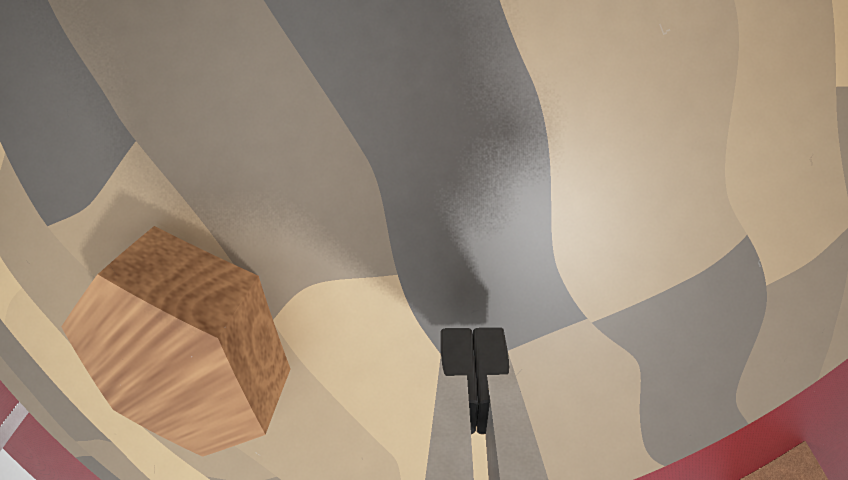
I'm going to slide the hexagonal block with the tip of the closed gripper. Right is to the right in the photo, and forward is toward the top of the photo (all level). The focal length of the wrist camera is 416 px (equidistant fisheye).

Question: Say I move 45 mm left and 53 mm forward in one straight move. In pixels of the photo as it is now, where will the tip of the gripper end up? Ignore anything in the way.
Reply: [292, 167]

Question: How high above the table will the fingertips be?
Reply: 12 mm

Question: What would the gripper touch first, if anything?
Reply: Nothing
